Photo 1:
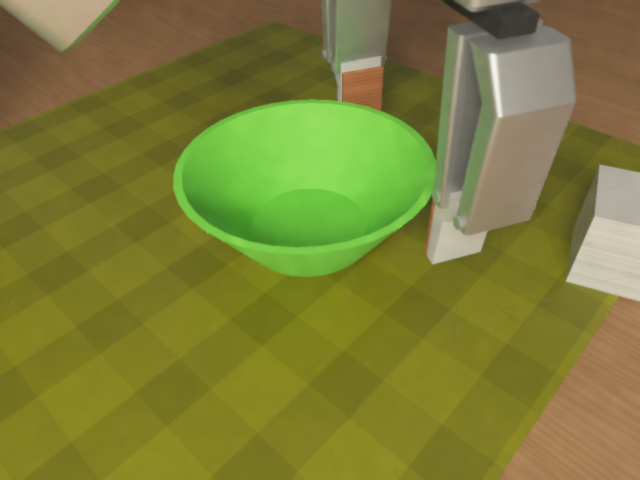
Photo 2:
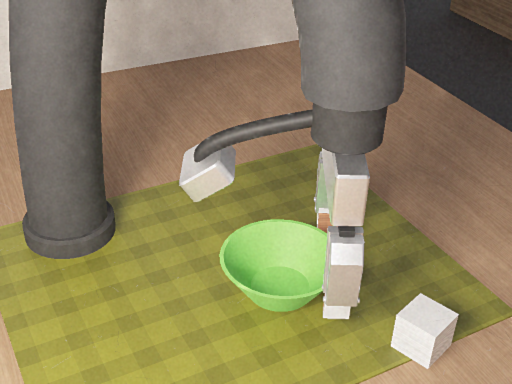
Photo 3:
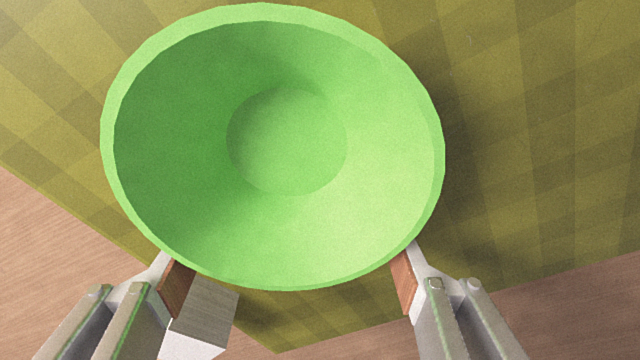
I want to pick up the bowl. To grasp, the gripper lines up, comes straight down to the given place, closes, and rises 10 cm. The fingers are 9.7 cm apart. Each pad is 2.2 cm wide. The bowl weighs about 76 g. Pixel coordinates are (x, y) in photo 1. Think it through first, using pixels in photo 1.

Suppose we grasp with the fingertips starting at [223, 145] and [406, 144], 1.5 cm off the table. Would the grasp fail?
Way in: clear.
The fingers overlap it by 2.3 cm from their tips.
They meet a corner or a slope.
That's too steep for friction to hold.
Answer: Yes.
